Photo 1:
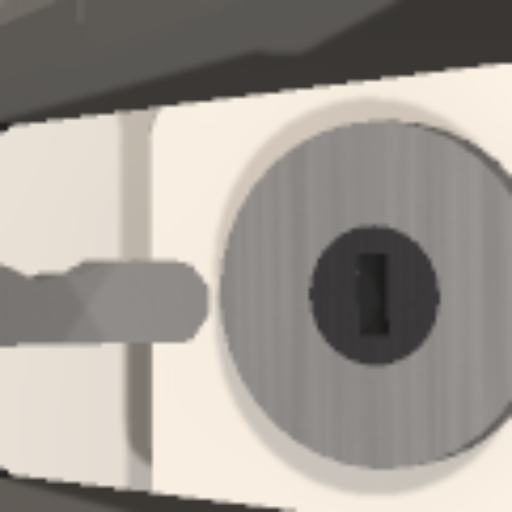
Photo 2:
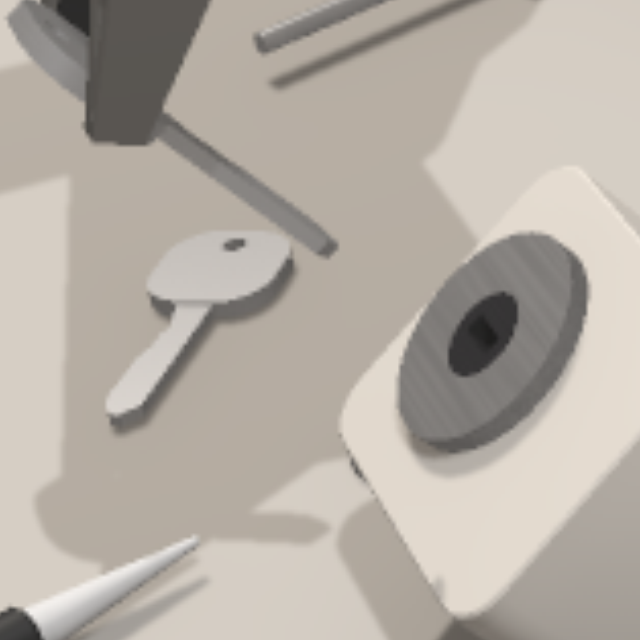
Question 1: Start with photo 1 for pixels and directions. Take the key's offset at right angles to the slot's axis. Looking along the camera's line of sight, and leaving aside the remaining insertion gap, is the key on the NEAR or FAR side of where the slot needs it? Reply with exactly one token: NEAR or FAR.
FAR

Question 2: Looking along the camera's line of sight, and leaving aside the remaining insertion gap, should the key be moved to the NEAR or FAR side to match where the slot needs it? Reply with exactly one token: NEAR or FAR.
NEAR

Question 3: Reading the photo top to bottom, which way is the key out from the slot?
Toward the top

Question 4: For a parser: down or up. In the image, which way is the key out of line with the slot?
up

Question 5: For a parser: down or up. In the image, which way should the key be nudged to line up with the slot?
down

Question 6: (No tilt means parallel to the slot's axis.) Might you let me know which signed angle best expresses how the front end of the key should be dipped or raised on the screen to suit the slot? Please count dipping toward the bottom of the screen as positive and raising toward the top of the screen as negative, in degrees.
-2.3°
